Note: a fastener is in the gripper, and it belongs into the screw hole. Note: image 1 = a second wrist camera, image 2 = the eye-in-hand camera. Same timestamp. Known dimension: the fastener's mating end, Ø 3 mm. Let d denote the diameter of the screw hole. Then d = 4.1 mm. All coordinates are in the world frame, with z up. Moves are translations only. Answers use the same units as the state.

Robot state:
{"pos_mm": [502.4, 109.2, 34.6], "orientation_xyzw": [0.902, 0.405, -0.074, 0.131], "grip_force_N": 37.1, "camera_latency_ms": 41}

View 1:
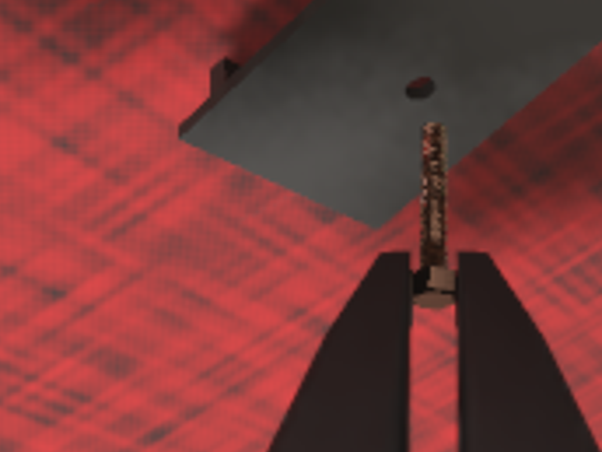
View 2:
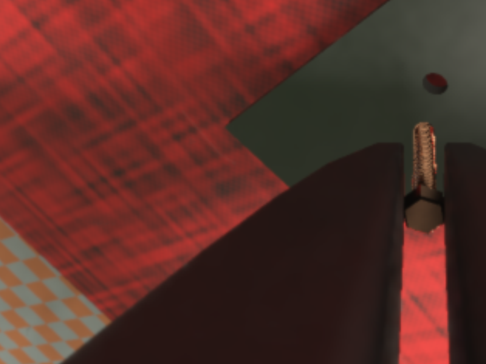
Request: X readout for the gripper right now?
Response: 502.4 mm
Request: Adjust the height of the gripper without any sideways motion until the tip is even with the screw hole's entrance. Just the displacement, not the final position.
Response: [0.0, 0.0, -8.5]
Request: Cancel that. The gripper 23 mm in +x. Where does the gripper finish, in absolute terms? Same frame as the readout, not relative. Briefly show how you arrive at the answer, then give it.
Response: Now at [502.4, 109.2, 34.6]
Move by [23.0, 0.0, 0.0]
x: 502.4 + 23.0 = 525.4
y: 109.2 + 0.0 = 109.2
z: 34.6 + 0.0 = 34.6
=> [525.4, 109.2, 34.6]
